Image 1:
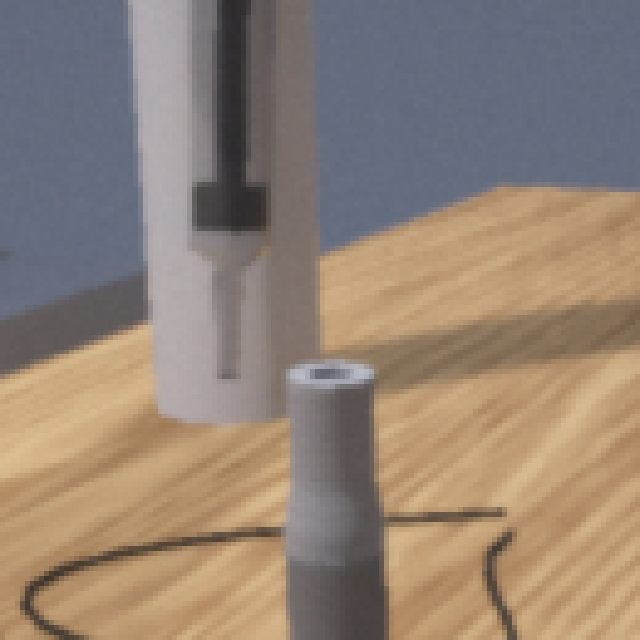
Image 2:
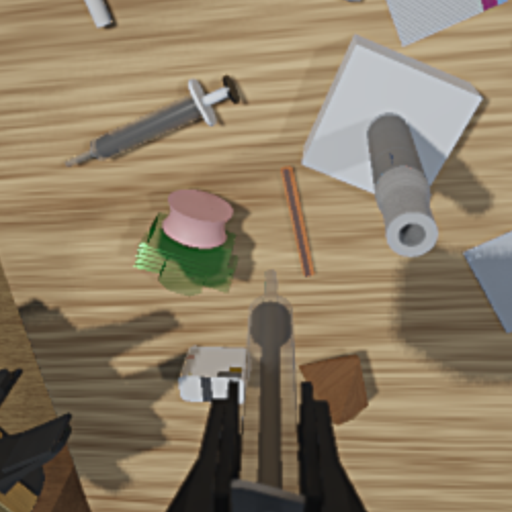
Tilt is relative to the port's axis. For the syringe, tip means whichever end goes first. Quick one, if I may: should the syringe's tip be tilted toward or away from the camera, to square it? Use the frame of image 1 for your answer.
Away
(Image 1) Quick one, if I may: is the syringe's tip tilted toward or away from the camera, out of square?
Toward
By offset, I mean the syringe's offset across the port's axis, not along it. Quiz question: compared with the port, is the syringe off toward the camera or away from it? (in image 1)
Toward it
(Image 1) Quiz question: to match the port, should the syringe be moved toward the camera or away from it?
Away from it
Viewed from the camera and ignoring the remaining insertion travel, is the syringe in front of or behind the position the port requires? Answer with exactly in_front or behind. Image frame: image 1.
in_front
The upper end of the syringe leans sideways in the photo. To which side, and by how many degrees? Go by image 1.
Right, 3°
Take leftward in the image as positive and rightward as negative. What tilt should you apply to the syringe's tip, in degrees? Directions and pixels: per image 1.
-3°
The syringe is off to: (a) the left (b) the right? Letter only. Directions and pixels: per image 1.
a
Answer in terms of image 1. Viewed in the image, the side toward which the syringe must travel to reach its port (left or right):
Right
